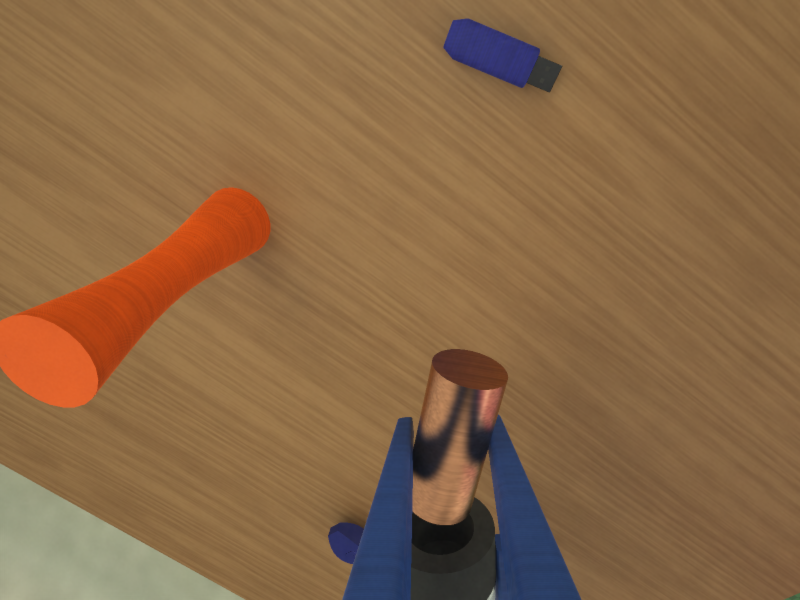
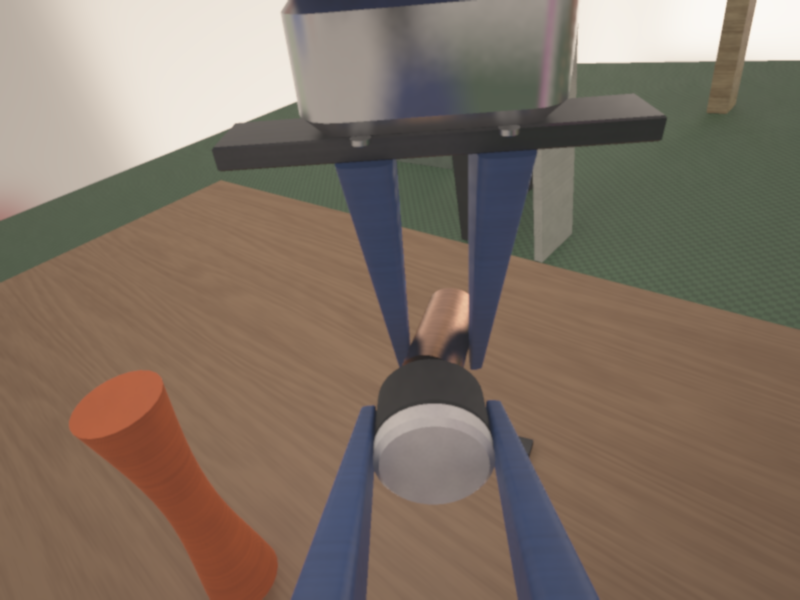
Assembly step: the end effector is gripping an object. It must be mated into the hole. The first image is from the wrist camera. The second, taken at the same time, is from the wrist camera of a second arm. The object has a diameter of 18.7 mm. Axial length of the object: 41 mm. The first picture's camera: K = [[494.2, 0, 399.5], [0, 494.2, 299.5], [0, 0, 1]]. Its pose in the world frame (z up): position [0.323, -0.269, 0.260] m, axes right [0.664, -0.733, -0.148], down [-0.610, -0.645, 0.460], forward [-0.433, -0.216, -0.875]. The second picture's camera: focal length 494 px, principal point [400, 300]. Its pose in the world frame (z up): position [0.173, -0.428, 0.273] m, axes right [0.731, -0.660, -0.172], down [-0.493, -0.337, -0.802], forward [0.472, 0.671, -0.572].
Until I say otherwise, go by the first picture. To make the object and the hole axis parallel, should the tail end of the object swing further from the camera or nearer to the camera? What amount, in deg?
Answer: 1° further
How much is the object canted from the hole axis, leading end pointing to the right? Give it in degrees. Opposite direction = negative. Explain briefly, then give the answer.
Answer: Leading end at [437, 497]
30 mm back along its center line: [460, 406]
If it were straight, that would be at [431, 403]
The difference has a component of 29.1 px to the right
At about 3.99 px/mm, that's 29.1 / 3.99 = 7.3 mm
Its tail end leans asin(7.3 / 30) = 14° that way, so its leading end points to the left
Answer: -14
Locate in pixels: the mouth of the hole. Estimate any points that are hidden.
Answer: [439, 526]
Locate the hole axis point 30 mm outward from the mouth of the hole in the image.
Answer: [433, 437]
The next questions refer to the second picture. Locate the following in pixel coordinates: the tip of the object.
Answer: [429, 379]
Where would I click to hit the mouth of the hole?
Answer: [430, 401]
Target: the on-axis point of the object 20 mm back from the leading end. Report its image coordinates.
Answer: [441, 341]
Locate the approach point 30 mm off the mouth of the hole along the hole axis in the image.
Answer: [427, 342]
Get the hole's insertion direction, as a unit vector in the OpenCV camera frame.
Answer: [-0.02, 0.49, -0.87]
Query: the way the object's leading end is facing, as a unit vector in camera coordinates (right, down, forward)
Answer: [-0.26, 0.50, -0.82]
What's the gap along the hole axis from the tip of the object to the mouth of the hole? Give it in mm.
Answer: 10.2 mm
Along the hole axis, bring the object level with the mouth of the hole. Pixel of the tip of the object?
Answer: [430, 401]
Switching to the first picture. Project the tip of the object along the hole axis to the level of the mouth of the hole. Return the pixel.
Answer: [439, 526]
